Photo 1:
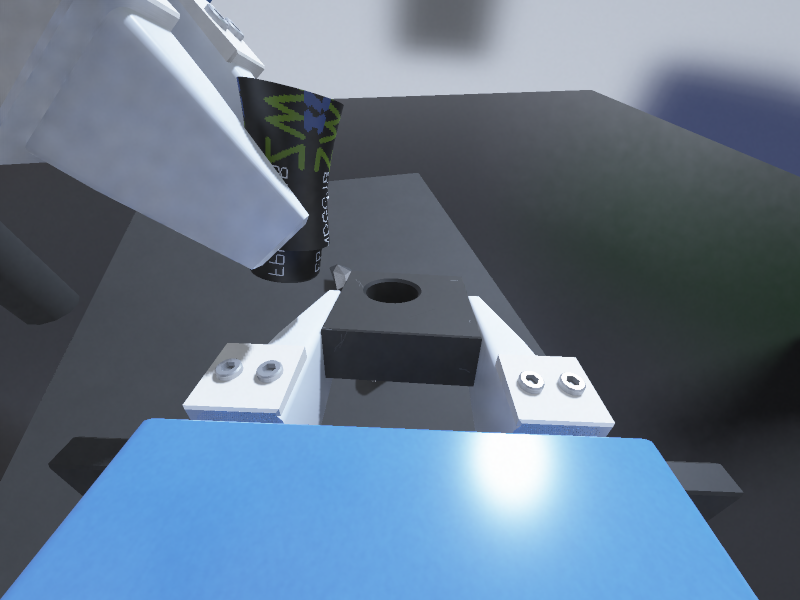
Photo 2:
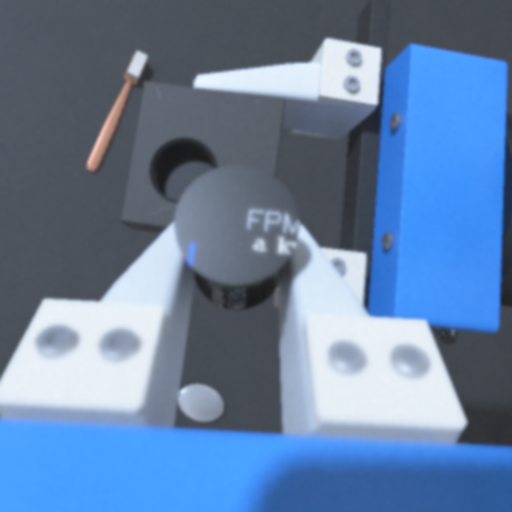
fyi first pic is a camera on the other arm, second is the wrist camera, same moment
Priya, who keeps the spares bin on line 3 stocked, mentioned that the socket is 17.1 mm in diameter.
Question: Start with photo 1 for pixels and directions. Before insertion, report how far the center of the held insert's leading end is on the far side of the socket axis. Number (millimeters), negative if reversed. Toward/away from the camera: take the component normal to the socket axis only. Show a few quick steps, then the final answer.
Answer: Photo 1: tip at (285, 269), socket at (392, 289)
Photo 2: tip at (238, 272), socket at (183, 170)
Let g be the gap along the axis, d the offset away from photo 1's camera, and s the offset to the right in photo 1
s ≈ -29.9 mm
In photo 1 it looks 4.3 mm out along the axis: 0.91 g + 0.42 d + 0.07 s = 4.3
In photo 2 it looks 2.7 mm across the axis (right is positive): -0.95 d + 0.3 s = 2.7
Solving: g = 12.7 mm, d = -12.3 mm
=> -12.3

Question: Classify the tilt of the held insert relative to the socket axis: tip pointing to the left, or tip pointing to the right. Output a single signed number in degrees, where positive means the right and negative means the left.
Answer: -9
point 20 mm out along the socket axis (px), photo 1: (394, 229)
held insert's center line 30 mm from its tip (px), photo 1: (291, 141)
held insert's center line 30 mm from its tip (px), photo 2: (237, 238)
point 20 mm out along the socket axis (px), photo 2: (174, 148)
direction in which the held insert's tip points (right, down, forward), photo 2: [0.00, 0.30, 0.95]
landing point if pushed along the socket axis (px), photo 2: (237, 274)
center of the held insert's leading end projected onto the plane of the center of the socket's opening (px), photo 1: (291, 313)
